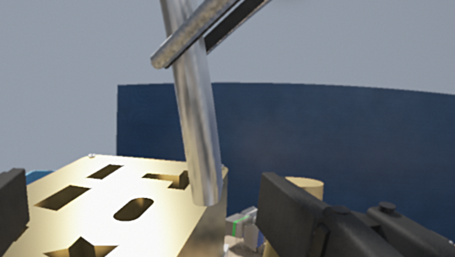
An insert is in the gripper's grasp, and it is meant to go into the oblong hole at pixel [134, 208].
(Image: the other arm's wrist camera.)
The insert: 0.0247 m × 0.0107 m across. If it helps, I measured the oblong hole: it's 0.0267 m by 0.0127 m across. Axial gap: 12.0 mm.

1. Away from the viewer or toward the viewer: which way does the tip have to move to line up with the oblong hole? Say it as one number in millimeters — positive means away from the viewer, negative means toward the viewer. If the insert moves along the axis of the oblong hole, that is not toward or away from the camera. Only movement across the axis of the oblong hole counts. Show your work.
Tip at (208, 191), oblong hole at (134, 208)
Gap along the axis ≈ 12.0 mm
Pushed straight in, it lands at (207, 217)
Its miss has a component of 11.8 px toward the viewer
Scale that way ≈ 1.04 px/mm
Offset = 11.8 / 1.04 = 11.3 mm
Answer: 11.3
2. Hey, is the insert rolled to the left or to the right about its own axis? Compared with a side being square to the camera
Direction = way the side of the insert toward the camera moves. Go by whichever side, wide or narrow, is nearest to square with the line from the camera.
left
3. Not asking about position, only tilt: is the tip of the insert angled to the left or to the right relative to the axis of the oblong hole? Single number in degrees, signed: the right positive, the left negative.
7
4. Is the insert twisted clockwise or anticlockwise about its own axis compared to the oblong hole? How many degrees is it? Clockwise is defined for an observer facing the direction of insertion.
anticlockwise, 7°
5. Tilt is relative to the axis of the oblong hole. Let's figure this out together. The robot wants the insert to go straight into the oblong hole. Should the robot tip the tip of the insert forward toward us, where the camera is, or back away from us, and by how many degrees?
Forward toward us, 3 degrees.
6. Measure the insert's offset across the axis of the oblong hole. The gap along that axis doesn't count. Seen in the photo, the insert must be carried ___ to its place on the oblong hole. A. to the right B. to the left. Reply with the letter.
B
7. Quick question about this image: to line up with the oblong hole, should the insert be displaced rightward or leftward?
It should be displaced leftward.
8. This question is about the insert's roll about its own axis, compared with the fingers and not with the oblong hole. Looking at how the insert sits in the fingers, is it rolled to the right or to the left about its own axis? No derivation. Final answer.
right
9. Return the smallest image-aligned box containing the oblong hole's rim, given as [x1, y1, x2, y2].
[112, 196, 154, 222]
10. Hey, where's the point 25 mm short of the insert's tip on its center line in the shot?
(200, 131)
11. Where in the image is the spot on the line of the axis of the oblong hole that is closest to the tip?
(132, 183)
